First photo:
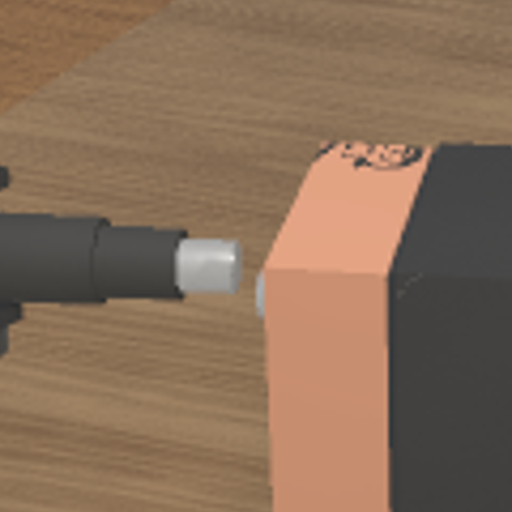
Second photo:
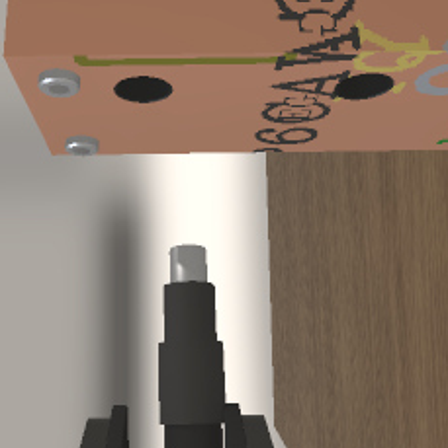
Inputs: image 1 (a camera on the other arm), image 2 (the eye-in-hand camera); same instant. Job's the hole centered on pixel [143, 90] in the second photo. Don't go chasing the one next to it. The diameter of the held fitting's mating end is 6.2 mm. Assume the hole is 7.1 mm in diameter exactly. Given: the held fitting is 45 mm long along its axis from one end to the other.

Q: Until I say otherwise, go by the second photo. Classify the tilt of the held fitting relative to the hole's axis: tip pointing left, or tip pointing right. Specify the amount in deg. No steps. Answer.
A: 0 degrees

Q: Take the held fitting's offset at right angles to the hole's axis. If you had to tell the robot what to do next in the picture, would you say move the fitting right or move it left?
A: I'd say move it left.

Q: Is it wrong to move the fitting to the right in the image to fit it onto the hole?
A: Yes

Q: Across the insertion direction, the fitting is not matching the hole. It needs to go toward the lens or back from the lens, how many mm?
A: Toward the lens, 34.1 mm.

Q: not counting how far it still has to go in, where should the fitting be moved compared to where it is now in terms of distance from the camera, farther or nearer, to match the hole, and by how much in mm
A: nearer, 34.1 mm

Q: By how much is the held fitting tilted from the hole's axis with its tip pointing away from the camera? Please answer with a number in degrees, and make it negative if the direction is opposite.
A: 1
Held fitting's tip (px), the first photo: (236, 267)
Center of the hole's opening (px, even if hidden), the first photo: (286, 366)
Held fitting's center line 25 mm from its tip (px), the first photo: (24, 257)
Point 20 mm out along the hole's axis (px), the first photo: (92, 354)
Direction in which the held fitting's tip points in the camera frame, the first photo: [1.00, 0.04, -0.01]
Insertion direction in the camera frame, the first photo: [1.00, 0.06, -0.03]
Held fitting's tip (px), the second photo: (187, 248)
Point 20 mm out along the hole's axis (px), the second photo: (143, 243)
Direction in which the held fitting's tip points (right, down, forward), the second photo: [-0.02, -0.94, 0.34]
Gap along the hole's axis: 12.9 mm
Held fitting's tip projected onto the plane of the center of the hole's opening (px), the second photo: (186, 177)
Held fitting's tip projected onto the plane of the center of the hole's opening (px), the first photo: (346, 273)

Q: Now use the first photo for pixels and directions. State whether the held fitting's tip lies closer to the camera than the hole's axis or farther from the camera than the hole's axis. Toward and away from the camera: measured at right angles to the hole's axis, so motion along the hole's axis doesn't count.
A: Farther

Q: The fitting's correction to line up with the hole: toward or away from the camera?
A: Toward
